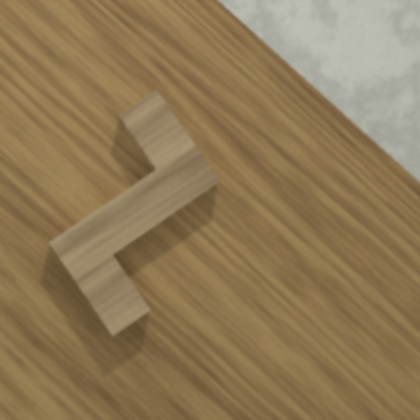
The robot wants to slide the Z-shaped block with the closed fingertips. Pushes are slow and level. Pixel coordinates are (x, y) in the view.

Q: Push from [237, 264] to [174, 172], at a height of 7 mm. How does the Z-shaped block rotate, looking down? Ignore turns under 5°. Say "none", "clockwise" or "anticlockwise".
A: anticlockwise
